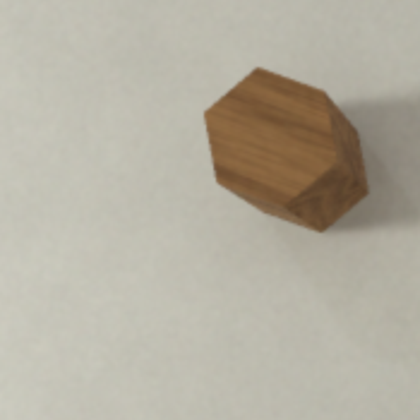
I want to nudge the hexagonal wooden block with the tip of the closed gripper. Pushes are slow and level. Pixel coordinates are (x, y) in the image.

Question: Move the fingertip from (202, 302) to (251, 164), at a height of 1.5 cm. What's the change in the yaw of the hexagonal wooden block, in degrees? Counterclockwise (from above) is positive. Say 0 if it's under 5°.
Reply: -18
